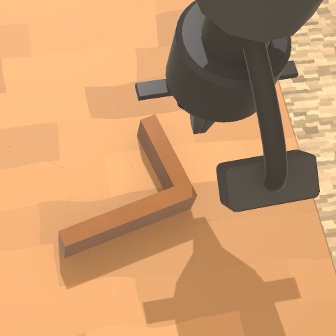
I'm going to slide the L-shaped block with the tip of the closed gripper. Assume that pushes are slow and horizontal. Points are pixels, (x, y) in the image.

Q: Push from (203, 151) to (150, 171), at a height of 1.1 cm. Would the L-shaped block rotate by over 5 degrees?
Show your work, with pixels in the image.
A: In the image, it goes mostly left.
The center of mass is at (140, 196).
The push's line passes above the center of mass.
Pushing left, above the center of mass, turns it counterclockwise.
Answer: Yes
